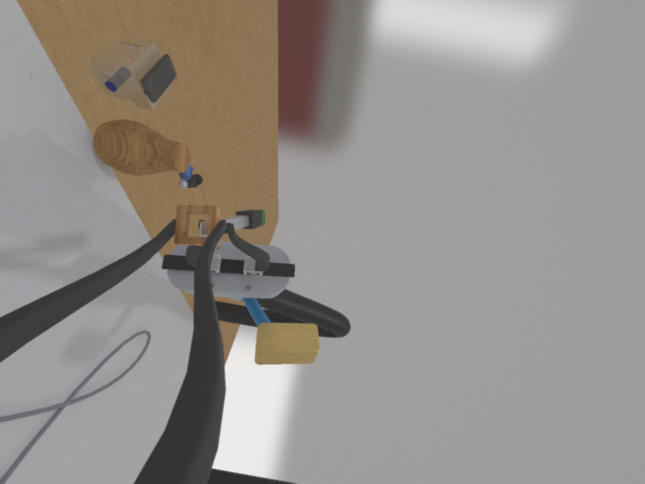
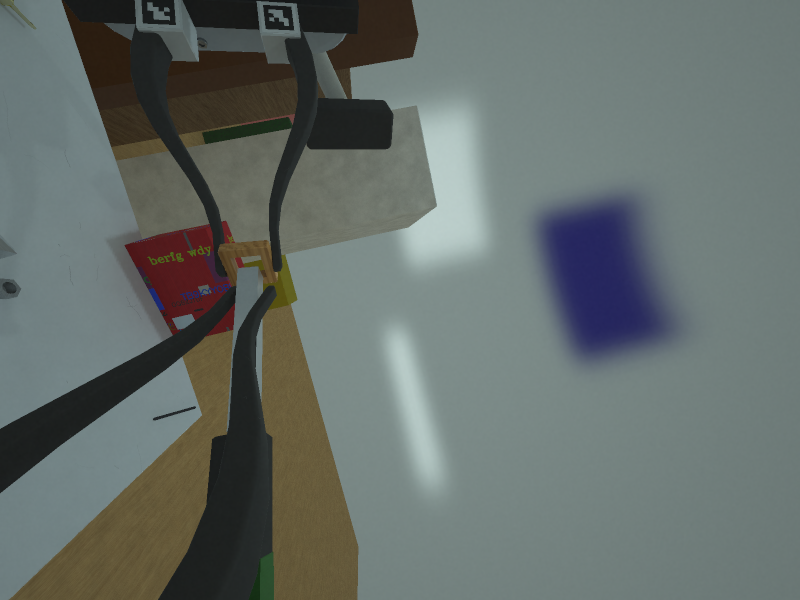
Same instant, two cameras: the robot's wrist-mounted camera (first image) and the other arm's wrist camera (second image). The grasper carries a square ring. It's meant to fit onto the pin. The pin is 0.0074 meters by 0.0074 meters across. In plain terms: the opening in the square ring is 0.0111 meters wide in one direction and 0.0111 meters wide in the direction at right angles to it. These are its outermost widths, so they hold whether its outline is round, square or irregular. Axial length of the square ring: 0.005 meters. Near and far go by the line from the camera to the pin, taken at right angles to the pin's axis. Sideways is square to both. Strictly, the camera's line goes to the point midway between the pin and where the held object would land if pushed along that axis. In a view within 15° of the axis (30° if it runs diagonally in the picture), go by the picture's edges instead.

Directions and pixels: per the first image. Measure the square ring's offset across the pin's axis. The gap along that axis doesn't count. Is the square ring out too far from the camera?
Yes

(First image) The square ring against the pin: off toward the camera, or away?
away

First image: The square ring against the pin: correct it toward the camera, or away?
toward the camera

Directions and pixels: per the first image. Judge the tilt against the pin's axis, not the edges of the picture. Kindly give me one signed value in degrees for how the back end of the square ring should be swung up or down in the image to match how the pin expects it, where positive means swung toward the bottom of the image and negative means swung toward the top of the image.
+14°

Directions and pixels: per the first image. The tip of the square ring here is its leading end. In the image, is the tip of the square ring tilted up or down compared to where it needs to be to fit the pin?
down

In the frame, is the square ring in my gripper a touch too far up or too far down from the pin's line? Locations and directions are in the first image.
up

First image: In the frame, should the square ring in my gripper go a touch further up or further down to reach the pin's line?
down

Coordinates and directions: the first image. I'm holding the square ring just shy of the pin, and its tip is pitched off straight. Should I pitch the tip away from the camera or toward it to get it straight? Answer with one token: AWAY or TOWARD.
TOWARD

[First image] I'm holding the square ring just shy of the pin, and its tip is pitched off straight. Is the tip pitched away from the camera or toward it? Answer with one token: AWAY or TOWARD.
AWAY

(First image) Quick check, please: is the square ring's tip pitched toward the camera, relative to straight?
No
